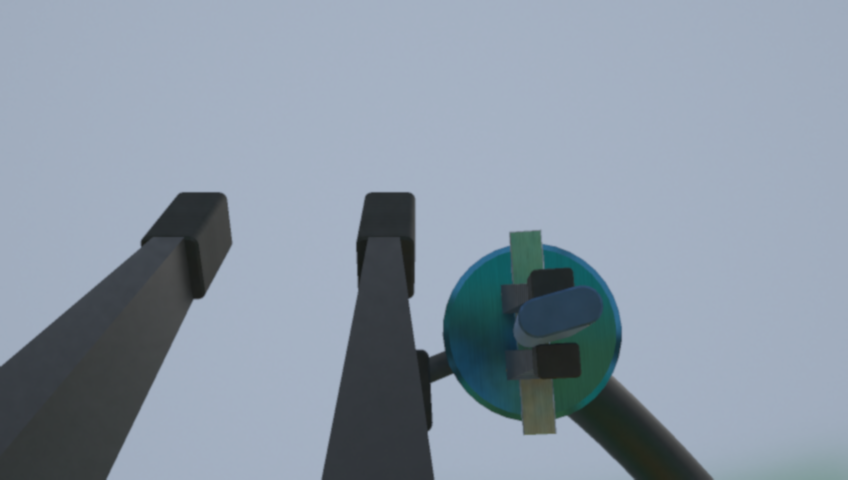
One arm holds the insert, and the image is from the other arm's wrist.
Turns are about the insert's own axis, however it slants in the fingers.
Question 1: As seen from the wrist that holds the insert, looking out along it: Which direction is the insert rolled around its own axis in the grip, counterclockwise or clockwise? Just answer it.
Clockwise
